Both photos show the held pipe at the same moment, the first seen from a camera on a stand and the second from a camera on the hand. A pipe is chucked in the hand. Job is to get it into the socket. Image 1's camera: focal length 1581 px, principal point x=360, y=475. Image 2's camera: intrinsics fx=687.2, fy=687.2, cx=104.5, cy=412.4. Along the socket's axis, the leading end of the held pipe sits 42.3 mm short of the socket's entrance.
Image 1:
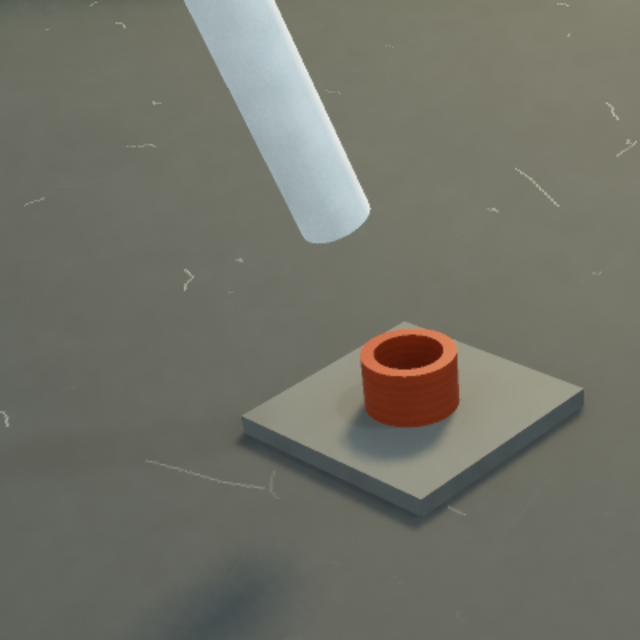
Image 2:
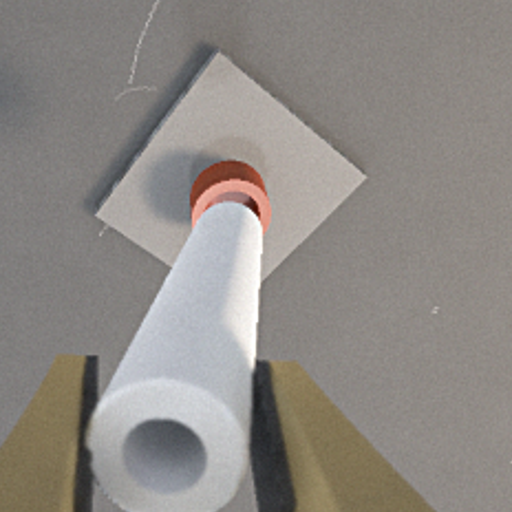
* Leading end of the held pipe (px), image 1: x=336, y=220
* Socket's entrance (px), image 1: x=408, y=351
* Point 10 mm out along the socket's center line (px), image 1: x=406, y=319
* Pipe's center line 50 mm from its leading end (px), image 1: x=254, y=52
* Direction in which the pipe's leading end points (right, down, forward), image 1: [0.38, 0.70, 0.61]
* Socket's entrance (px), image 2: x=231, y=217
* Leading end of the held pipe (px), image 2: x=227, y=236
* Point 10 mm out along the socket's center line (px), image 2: x=233, y=232
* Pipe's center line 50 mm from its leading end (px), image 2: x=214, y=282
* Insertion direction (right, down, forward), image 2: [0.05, -0.67, 0.74]
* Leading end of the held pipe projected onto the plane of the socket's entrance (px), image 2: x=216, y=173
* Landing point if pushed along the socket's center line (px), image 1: x=350, y=363
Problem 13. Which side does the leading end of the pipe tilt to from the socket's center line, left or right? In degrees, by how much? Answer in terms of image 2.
Right, 5°
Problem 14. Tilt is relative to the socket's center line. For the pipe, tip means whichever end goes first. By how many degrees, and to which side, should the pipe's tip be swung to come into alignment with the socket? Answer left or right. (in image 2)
5 degrees, left
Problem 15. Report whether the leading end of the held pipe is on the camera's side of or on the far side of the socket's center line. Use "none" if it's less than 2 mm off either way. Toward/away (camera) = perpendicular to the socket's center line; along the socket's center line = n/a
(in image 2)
Camera's side
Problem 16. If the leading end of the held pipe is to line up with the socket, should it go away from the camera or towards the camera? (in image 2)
Away
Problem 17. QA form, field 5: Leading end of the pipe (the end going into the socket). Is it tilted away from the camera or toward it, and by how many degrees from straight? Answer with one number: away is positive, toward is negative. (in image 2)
18°
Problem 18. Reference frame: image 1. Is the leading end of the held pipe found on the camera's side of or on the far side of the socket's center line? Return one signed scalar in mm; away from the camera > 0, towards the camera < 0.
-3.6
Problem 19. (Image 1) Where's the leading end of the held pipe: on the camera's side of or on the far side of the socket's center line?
Camera's side
